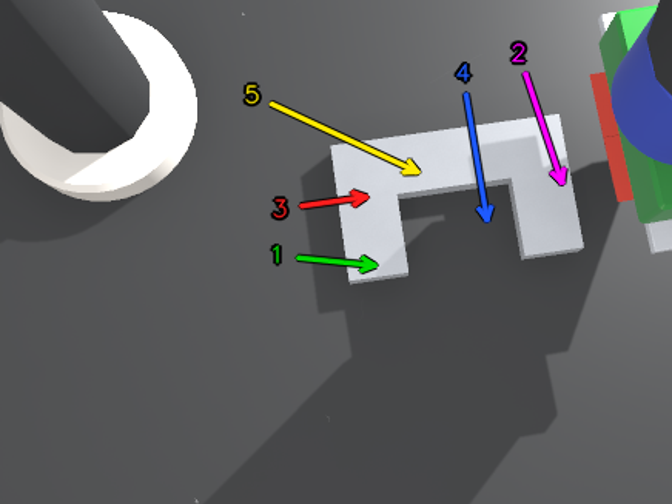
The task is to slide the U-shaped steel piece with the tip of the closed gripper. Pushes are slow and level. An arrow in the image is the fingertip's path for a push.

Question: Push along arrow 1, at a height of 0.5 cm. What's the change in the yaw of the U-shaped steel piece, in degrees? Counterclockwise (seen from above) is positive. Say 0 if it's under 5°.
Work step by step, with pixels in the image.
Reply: The push goes from [298, 257] to [374, 265].
In the image, it goes mostly right.
The center of mass is at [453, 187].
The push's line passes below the center of mass.
Pushing right, below the center of mass, turns it counterclockwise.
Answer: 10
